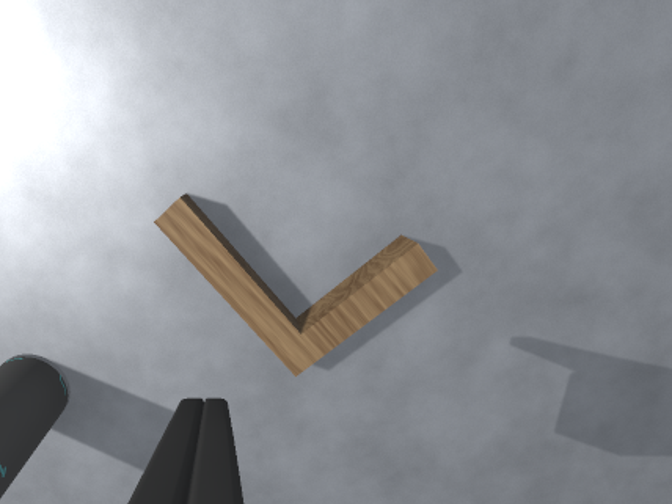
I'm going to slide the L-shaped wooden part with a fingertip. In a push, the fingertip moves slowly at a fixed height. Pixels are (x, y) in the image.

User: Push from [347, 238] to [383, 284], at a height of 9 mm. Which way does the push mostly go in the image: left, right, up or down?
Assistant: down

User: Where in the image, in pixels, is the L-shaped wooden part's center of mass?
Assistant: [289, 290]

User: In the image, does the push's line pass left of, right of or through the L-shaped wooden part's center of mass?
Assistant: Right of it

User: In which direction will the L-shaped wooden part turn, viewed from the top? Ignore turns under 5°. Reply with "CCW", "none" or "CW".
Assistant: CW
